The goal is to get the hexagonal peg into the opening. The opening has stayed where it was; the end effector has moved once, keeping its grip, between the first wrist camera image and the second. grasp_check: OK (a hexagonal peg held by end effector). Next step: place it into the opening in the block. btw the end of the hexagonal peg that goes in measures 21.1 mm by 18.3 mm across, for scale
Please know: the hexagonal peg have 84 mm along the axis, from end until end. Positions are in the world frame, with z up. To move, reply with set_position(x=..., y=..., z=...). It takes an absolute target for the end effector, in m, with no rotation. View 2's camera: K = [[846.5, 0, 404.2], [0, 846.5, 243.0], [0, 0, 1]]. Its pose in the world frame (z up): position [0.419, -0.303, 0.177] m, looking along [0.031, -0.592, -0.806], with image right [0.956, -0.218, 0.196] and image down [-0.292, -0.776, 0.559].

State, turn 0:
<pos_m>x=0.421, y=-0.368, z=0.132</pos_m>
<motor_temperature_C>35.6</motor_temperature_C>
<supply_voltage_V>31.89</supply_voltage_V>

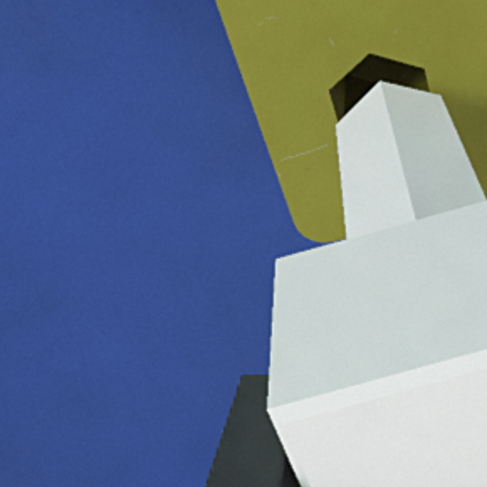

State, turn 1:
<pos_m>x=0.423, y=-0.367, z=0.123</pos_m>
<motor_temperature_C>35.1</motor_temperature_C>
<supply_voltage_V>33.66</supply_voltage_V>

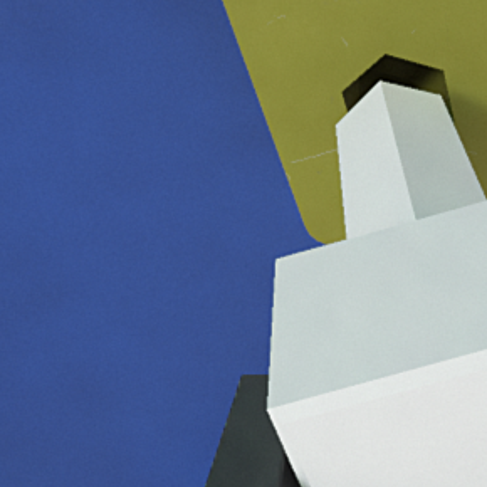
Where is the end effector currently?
x=0.423, y=-0.367, z=0.123

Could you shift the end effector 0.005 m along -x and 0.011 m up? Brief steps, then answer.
Now at x=0.423, y=-0.367, z=0.123
Move by x=-0.005, y=0.000, z=0.011
x: 0.423 - 0.005 = 0.418
y: -0.367 + 0.000 = -0.367
z: 0.123 + 0.011 = 0.134
So: set_position(x=0.418, y=-0.367, z=0.134)

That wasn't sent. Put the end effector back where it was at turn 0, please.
set_position(x=0.421, y=-0.368, z=0.132)

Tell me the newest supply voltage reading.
33.66 V
